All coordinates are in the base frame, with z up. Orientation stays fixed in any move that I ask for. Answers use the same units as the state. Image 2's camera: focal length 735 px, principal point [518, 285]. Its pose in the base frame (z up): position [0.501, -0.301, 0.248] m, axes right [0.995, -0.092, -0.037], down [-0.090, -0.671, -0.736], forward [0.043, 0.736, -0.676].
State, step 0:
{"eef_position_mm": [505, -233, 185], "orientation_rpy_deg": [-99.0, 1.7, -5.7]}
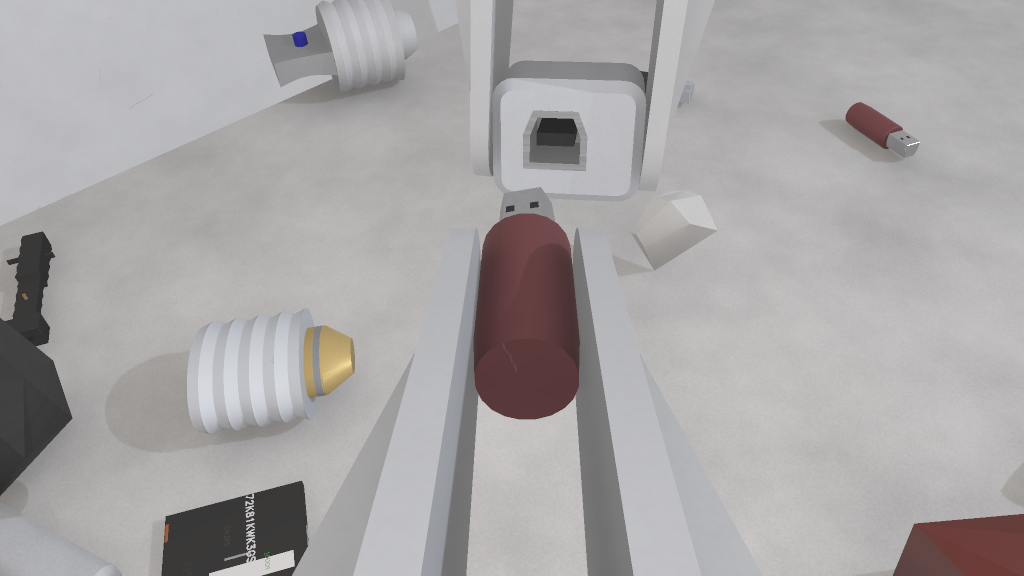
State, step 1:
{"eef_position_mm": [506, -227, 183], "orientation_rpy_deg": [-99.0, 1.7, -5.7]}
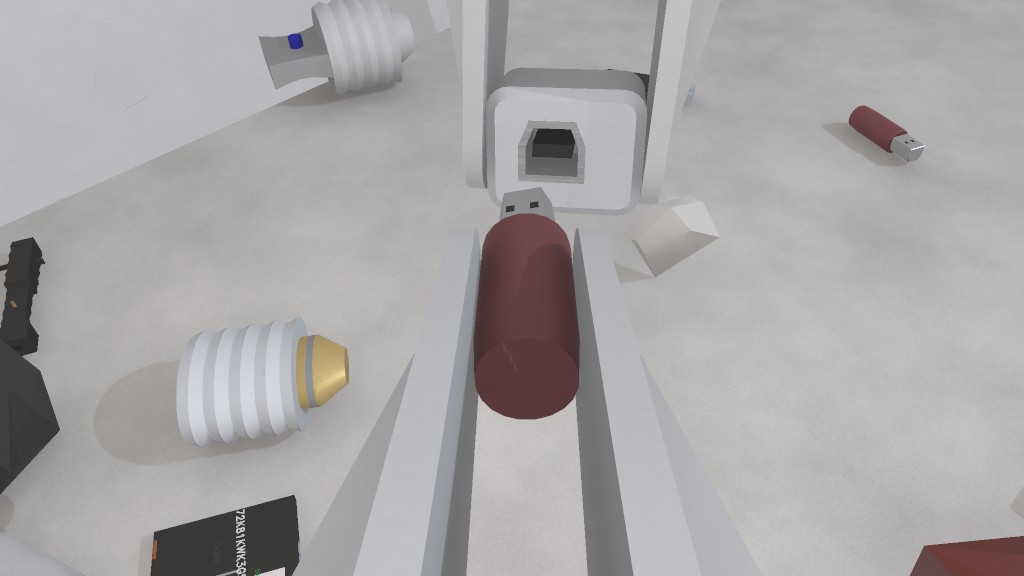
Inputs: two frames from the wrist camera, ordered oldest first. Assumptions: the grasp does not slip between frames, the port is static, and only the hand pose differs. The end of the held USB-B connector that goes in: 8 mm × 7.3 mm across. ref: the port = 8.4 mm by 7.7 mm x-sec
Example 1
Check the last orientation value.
[-99.0, 1.7, -5.7]
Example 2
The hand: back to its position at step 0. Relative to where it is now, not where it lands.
[-1, -6, 2]
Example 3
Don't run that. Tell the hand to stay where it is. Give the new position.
[506, -227, 183]
